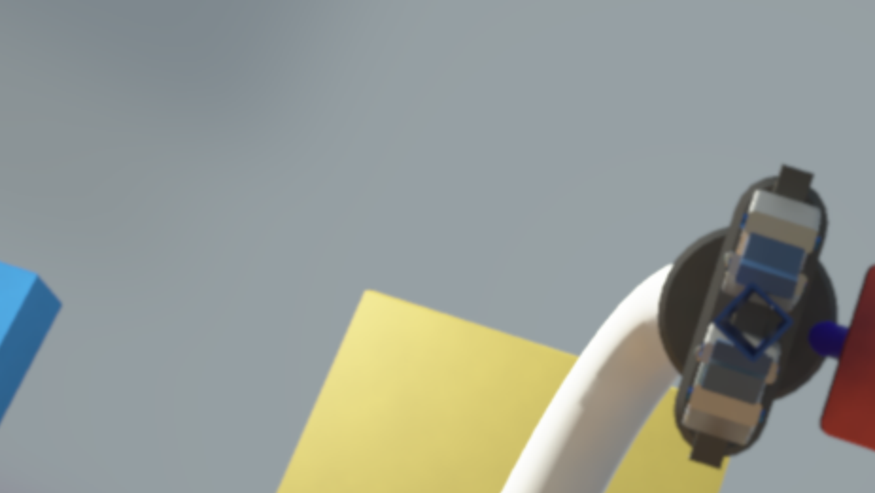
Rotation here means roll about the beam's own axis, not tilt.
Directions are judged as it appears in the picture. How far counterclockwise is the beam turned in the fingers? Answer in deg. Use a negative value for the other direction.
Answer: -26
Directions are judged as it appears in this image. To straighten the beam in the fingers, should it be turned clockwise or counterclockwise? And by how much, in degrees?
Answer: 26° counterclockwise
